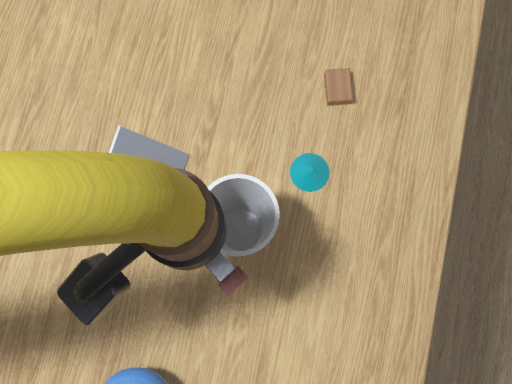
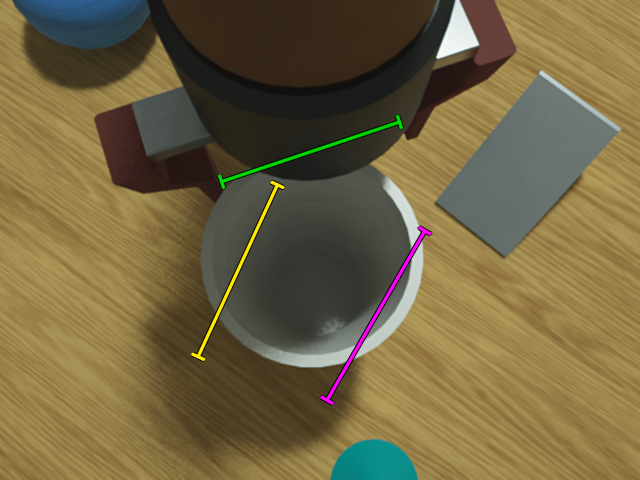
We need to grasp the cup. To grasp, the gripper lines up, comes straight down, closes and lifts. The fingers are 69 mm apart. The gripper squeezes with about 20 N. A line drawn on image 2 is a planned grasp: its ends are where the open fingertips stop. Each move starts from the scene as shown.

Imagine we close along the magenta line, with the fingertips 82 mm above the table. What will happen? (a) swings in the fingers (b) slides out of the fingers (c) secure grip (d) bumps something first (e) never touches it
b

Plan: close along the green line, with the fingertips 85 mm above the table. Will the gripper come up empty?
Yes

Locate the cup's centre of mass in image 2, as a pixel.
(314, 278)
